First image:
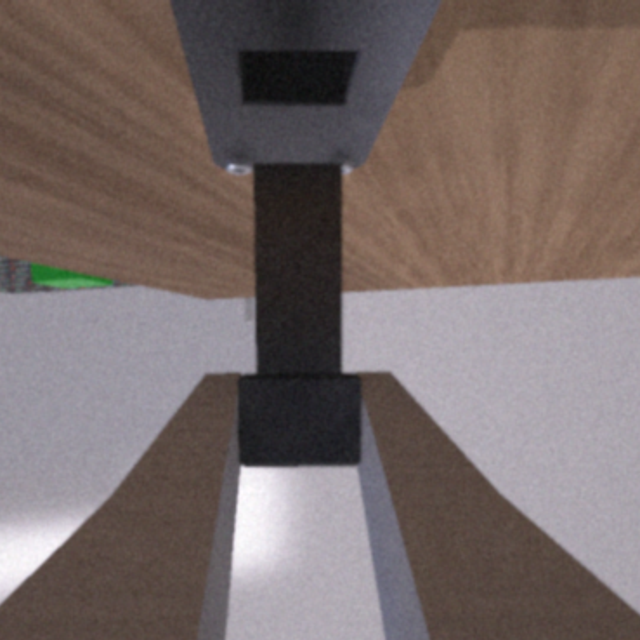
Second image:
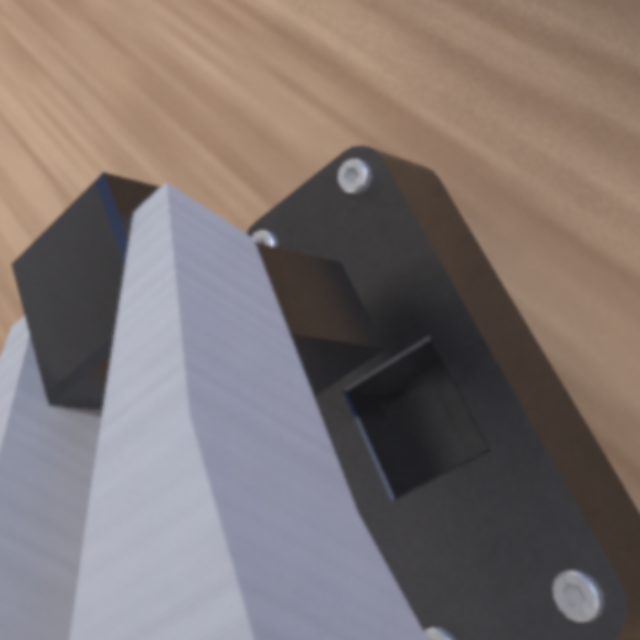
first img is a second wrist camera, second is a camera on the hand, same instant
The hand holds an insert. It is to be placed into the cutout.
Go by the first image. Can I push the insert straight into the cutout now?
No. Move the insert 13.9 mm toward the camera. Then slide it straight in.
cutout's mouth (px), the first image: [295, 80]
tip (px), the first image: [296, 176]
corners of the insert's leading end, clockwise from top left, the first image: [253, 162], [342, 162], [335, 188], [257, 189]
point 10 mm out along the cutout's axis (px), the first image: [296, 147]
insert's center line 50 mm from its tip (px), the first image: [298, 454]
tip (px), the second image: [326, 329]
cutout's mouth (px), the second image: [410, 418]
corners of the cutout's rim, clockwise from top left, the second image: [344, 390], [428, 339], [486, 449], [392, 498]
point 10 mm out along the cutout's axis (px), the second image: [370, 414]
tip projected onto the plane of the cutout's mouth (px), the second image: [366, 336]
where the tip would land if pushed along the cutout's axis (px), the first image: [296, 118]

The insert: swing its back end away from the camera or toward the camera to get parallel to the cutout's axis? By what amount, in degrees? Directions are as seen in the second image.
0°
